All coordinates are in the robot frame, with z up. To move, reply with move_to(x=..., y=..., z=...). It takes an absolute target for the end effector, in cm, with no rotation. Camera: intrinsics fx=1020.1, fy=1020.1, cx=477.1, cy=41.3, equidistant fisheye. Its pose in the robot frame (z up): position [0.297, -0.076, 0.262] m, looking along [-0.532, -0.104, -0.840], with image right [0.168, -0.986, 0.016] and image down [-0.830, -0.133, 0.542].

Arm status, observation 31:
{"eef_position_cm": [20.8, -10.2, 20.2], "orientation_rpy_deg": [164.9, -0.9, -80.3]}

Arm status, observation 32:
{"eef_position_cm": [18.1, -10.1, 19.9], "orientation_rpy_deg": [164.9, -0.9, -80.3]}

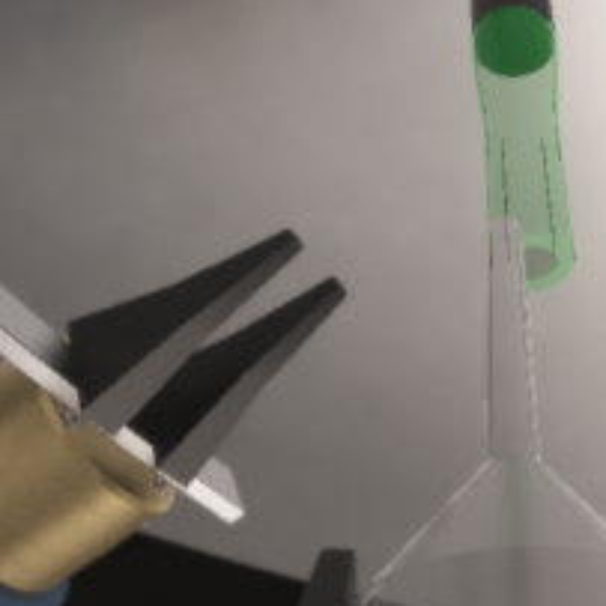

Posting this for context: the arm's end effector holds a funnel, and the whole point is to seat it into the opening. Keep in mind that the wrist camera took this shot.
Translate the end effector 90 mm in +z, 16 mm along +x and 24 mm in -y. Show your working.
Now at [18.1, -10.1, 19.9]
Move by [1.6, -2.4, 9.0]
x: 18.1 + 1.6 = 19.7
y: -10.1 - 2.4 = -12.5
z: 19.9 + 9.0 = 28.9
Final answer: move_to(x=19.7, y=-12.5, z=28.9)

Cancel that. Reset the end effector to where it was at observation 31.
move_to(x=20.8, y=-10.2, z=20.2)

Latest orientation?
[164.9, -0.9, -80.3]
